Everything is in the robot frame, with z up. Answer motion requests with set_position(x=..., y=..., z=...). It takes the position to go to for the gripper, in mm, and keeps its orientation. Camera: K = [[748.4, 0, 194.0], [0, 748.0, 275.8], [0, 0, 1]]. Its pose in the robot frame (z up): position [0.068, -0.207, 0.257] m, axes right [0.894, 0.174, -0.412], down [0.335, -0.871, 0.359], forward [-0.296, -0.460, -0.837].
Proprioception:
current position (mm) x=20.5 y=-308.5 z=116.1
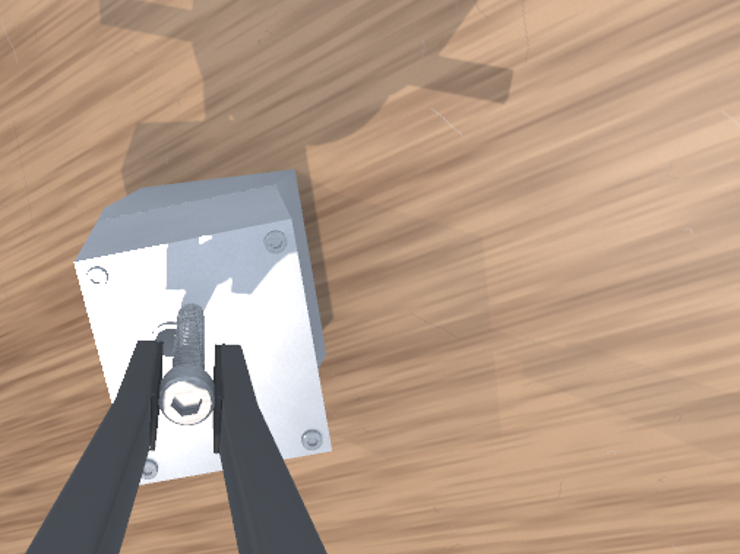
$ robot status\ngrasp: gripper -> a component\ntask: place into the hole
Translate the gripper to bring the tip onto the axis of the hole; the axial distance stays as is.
set_position(x=17.2, y=-318.9, z=119.4)

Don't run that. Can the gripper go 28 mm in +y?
set_position(x=20.5, y=-280.5, z=116.1)
